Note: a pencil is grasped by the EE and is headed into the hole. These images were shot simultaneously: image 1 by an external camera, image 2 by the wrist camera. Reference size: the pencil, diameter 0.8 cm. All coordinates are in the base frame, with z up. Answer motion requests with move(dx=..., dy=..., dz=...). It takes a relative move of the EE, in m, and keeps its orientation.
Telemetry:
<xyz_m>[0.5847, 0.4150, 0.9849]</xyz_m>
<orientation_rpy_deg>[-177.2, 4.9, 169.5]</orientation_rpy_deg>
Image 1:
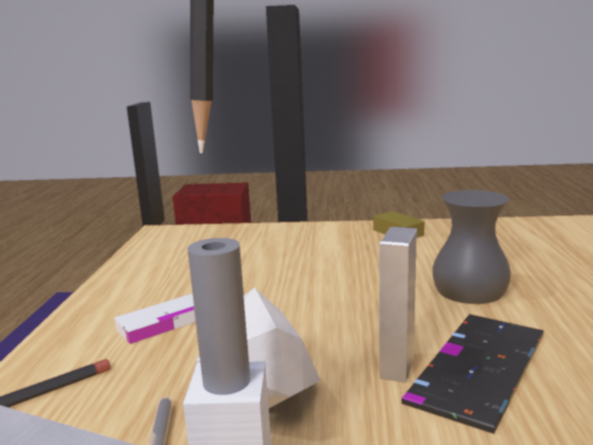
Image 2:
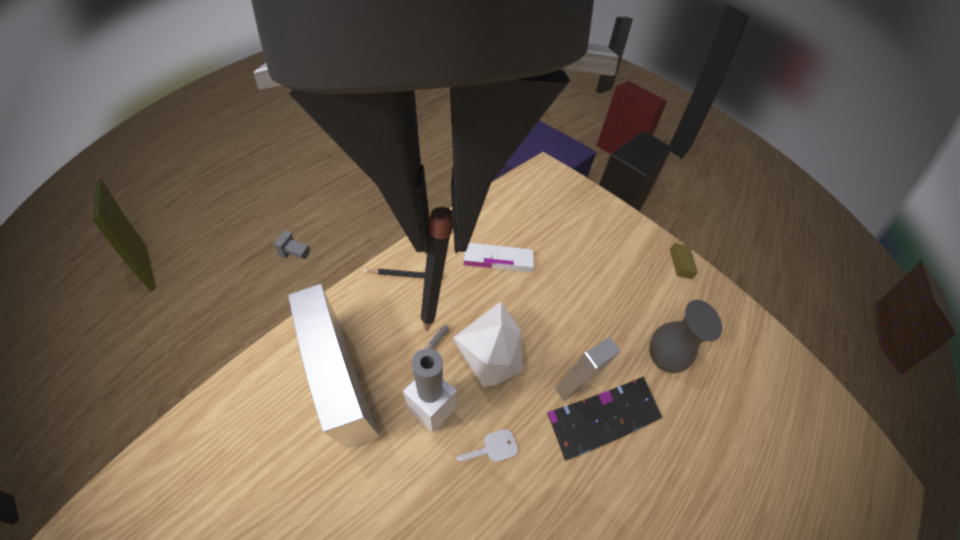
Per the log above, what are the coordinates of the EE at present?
[0.5847, 0.4150, 0.9849]
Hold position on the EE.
move(dx=0.0000, dy=0.0000, dz=0.0000)
